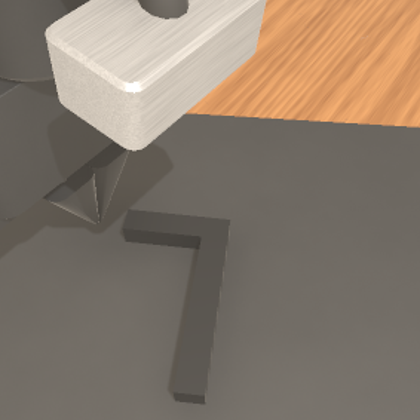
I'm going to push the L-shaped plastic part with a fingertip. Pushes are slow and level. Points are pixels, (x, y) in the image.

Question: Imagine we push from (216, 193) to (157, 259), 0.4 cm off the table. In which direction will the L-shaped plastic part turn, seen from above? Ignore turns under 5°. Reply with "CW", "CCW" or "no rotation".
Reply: CCW
